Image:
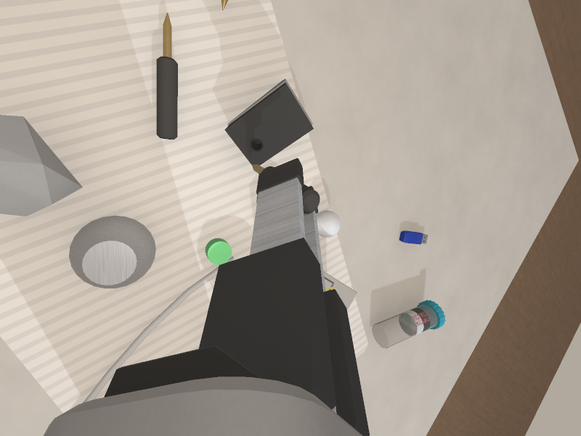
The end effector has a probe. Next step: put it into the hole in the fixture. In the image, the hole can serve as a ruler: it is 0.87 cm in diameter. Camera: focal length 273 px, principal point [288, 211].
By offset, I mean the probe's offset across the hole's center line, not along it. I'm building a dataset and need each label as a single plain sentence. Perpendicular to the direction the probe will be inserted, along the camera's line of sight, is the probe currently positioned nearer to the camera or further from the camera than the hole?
It is positioned further from the camera.
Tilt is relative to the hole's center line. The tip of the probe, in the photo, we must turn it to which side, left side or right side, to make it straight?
right
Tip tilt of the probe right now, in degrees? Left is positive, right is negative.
+24°
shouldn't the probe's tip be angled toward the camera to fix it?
yes
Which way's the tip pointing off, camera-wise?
Away from the camera.
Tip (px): [252, 165]
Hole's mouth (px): [256, 145]
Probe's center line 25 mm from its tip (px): [265, 173]
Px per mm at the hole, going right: 1.3
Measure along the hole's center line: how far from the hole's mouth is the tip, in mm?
Hard to tell from nearly end-on: about 0 to 21 mm. A look from the side would help.
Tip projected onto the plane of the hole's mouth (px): [253, 163]
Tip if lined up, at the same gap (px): [255, 147]
